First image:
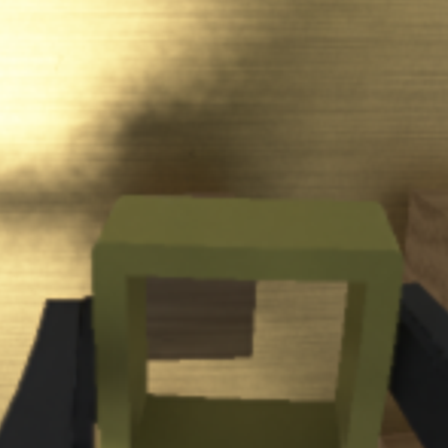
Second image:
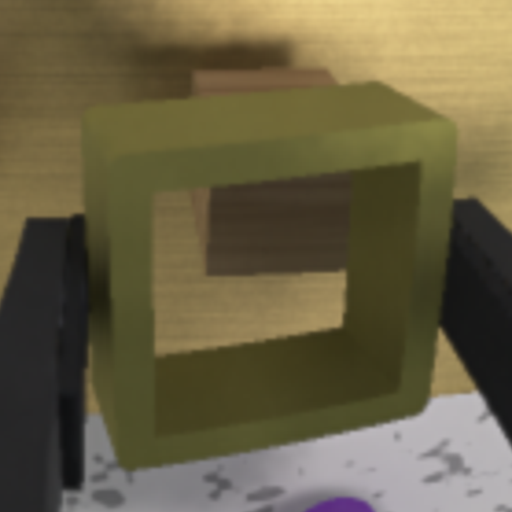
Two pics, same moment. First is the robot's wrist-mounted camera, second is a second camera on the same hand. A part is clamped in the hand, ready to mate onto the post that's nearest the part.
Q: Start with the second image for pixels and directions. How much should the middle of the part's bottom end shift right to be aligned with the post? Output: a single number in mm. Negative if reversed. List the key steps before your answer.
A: Leading end at [239, 241], post at [287, 206]
Gap along the axis ≈ 6.1 mm
Pushed straight on, it lands at [231, 212]
Its miss has a component of 55.2 px left
Scale that way ≈ 10.0 px/mm
Offset = 55.2 / 10.0 = 5.5 mm
So: 5.5

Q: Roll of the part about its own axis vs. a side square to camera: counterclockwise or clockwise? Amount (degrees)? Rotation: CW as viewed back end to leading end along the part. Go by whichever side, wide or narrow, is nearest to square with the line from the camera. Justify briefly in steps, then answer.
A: Across its leading end, its midline runs from [85, 259] to [379, 221]
Square to the camera, that would run from [115, 334] to [360, 145]
So it's rolled about 35° clockwise
So: 35 degrees clockwise

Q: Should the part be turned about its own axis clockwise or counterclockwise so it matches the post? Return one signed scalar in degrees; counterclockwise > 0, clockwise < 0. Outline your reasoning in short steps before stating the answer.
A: Across its leading end, its midline runs from [85, 259] to [379, 221]
Matched to the post, that would run from [85, 256] to [379, 224]
So it's rolled about 1° counterclockwise
So: -1

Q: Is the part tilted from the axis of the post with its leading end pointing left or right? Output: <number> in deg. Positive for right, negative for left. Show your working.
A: Leading end at [239, 241]
10 mm back along its center line: [276, 288]
If it were straight, that would be at [254, 297]
The difference has a component of 23.1 px right
At about 11.87 px/mm, that's 23.1 / 11.87 = 1.9 mm
Its back end leans asin(1.9 / 10) = 11° that way, so its leading end points left
So: -11

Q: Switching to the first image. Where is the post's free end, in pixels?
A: [190, 302]

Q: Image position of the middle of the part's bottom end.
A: [245, 317]

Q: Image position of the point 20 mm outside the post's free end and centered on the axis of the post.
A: [209, 383]

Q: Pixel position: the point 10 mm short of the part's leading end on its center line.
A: [242, 364]

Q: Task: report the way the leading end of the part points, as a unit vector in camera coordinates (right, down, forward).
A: [0.17, -0.22, 0.96]

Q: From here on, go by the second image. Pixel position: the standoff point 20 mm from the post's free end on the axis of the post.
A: [330, 313]

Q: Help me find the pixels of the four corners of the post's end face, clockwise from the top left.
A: [211, 134], [371, 130], [356, 270], [205, 276]

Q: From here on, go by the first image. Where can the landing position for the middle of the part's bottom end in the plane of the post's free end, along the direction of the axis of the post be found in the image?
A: [237, 296]
